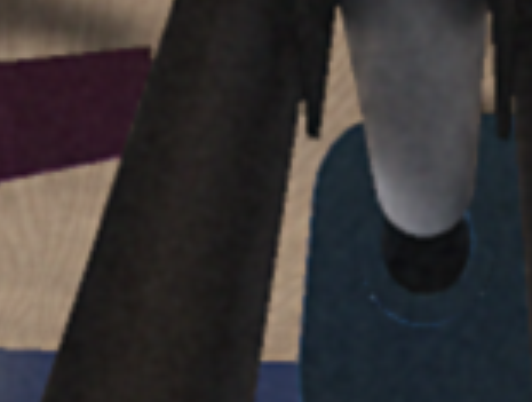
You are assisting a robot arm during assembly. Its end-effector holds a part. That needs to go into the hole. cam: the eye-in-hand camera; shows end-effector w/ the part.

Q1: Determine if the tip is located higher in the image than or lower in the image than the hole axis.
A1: higher

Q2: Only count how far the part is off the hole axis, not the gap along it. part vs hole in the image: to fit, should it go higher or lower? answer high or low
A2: low

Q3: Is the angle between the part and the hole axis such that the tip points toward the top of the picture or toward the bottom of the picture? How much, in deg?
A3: 0 degrees

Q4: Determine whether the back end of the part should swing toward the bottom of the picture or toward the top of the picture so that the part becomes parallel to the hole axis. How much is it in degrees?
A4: 0 degrees

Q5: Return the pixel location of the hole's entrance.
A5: [425, 240]

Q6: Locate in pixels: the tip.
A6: [425, 178]

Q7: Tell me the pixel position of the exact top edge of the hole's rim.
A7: [426, 189]

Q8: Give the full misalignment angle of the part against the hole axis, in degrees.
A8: 0
